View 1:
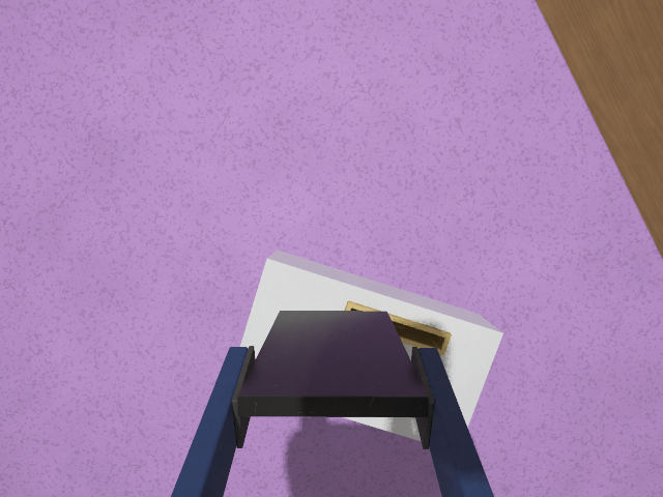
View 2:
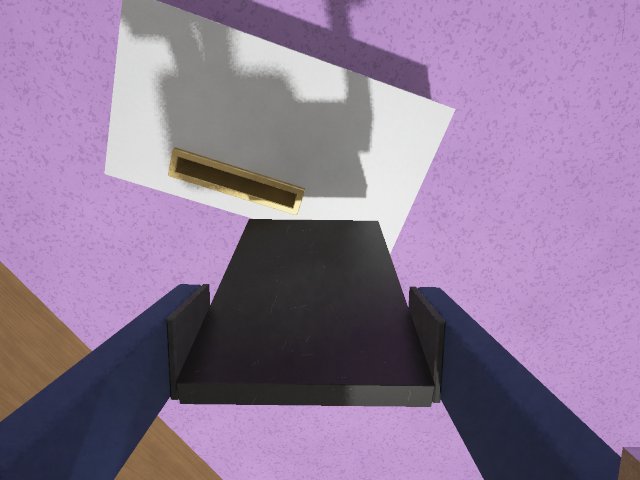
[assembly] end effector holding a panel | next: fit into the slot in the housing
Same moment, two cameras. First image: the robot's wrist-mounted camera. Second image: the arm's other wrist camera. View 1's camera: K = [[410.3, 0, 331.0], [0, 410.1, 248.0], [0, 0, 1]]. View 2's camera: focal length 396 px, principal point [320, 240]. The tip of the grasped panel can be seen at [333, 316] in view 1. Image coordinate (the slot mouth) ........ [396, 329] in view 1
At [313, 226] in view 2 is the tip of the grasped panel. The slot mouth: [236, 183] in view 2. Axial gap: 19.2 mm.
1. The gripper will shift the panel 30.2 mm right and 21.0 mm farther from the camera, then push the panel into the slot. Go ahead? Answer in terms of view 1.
Not yet. Roll the panel 18 deg clockwise, as seen from its back end. Then make that move, and slide it straight in.
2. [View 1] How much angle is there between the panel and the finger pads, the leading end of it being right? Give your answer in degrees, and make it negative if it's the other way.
0
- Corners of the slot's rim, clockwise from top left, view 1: [351, 308], [445, 337], [440, 349], [347, 320]
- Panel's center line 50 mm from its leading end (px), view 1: [333, 353]
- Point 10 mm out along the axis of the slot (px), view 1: [399, 335]
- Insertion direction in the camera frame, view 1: [0.01, -0.11, 0.99]
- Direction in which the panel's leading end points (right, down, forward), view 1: [0.01, -0.11, 0.99]
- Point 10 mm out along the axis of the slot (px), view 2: [232, 190]
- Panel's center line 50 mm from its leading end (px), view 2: [310, 291]
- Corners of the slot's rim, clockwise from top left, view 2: [177, 157], [297, 194], [292, 208], [175, 172]
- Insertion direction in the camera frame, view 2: [0.00, -0.42, 0.91]
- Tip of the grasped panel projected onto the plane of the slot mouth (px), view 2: [314, 210]
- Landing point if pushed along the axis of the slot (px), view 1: [333, 306]
